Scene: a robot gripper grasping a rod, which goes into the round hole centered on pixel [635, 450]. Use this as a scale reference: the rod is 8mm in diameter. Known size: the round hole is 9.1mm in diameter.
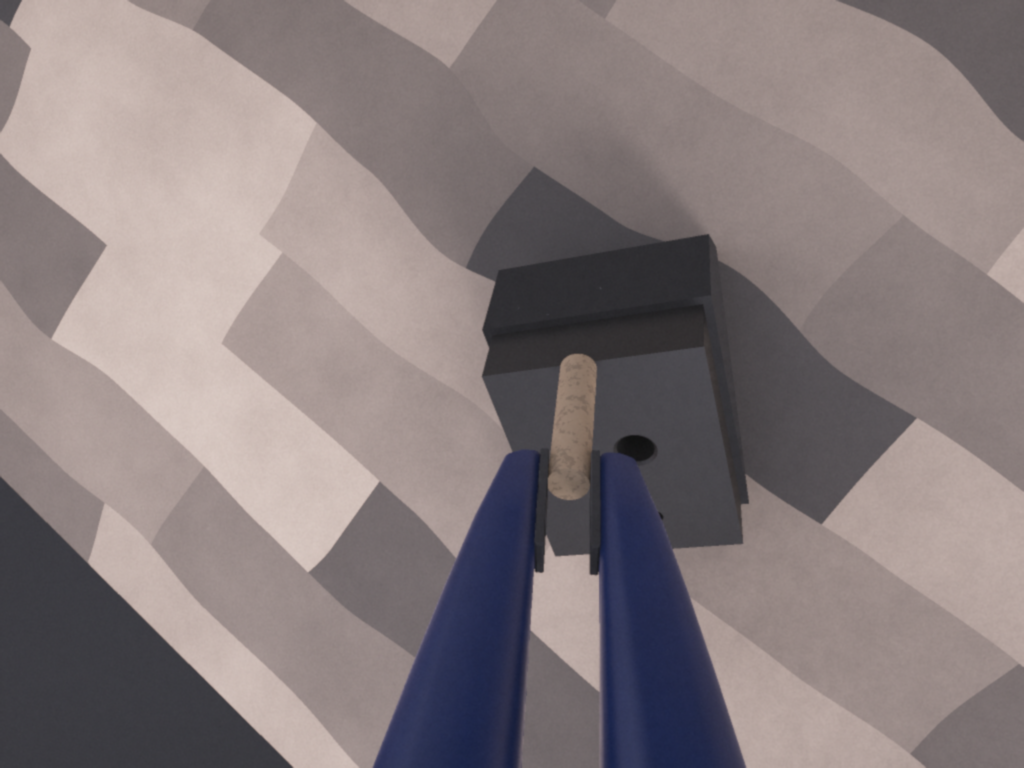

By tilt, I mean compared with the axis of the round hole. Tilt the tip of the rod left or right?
Right

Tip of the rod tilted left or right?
Left

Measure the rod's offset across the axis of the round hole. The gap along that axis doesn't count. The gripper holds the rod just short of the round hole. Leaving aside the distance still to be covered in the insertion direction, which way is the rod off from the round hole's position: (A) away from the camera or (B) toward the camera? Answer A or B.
B

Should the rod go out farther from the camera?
Yes

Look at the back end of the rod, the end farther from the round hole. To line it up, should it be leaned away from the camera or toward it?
Away

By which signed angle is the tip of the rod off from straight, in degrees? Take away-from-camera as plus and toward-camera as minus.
+5°

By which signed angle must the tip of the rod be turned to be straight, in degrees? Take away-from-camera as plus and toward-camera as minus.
-5°

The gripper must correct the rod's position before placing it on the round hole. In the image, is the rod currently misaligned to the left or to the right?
To the left
